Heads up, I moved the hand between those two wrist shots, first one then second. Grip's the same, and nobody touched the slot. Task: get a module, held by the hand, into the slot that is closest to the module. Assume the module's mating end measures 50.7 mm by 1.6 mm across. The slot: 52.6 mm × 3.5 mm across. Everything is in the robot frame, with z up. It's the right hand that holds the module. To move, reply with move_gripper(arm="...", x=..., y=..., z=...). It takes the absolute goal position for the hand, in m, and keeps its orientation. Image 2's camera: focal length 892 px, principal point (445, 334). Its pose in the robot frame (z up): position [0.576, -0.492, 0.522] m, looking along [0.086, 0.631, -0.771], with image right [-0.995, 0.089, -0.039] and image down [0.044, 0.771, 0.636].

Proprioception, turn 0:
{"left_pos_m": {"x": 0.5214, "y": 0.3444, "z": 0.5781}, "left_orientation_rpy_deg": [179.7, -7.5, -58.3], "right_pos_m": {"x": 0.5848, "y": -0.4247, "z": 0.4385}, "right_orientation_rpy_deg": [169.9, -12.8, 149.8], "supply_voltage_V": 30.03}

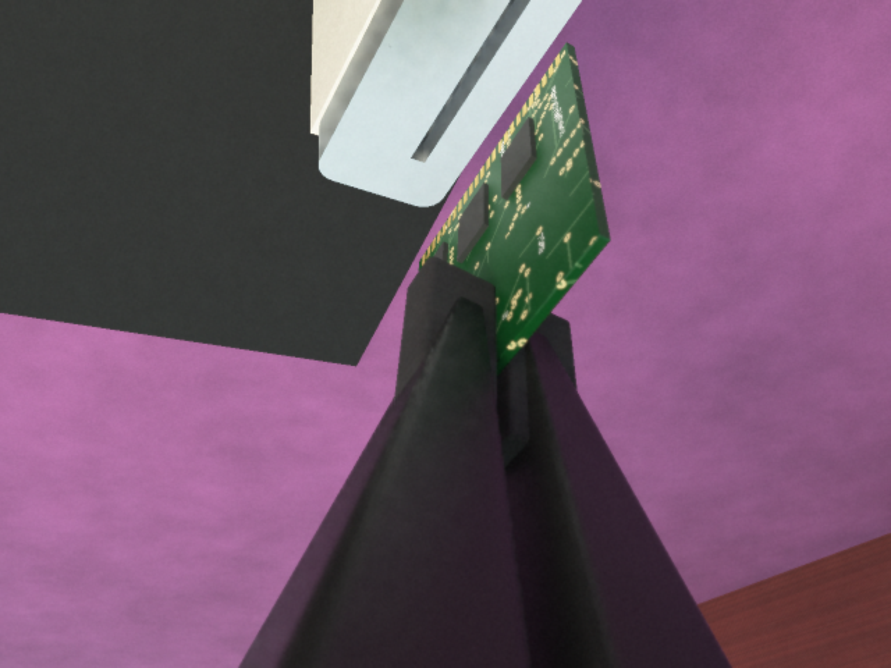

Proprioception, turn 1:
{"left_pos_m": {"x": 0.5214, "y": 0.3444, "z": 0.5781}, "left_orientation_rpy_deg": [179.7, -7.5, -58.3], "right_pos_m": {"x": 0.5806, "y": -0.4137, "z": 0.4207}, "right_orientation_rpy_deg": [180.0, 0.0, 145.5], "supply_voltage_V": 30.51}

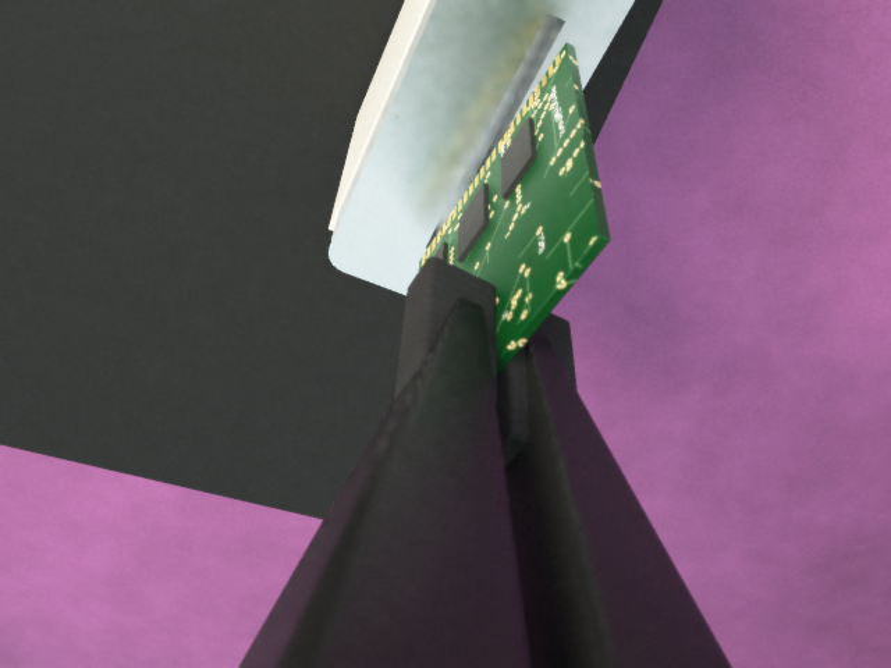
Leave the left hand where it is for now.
move_gripper(arm="left", x=0.5214, y=0.3444, z=0.5781)
